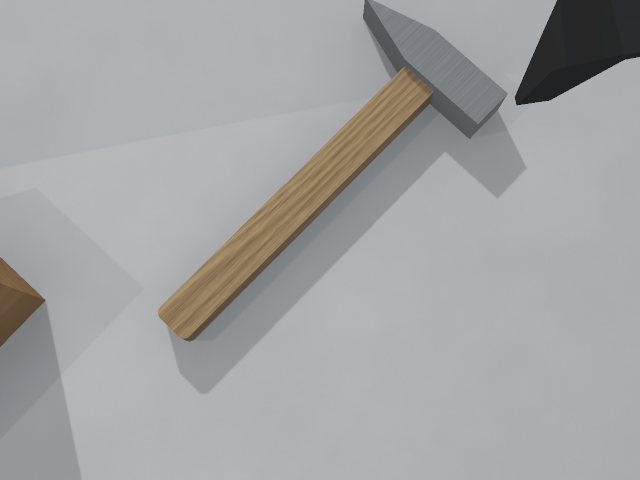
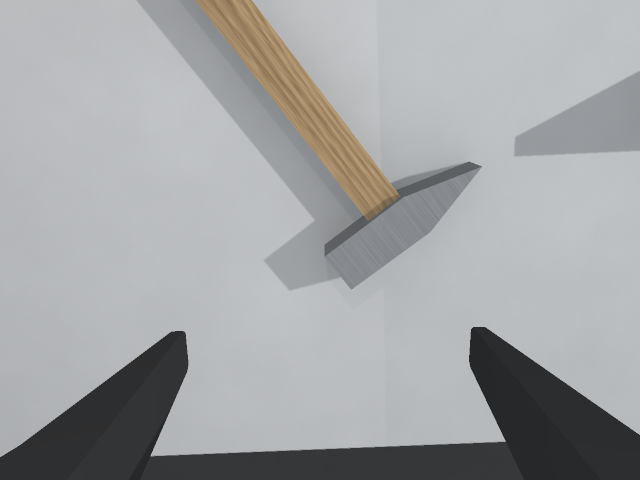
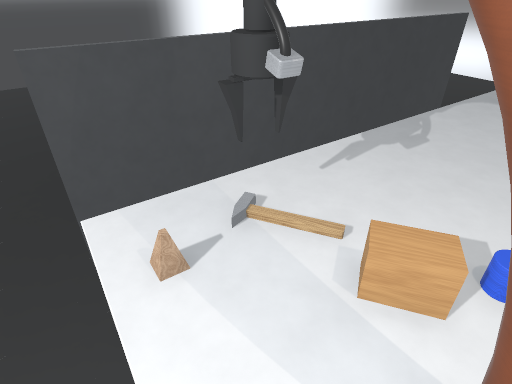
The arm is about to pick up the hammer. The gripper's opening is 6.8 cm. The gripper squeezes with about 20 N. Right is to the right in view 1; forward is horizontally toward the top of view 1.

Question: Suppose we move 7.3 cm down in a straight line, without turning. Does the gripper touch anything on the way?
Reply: No
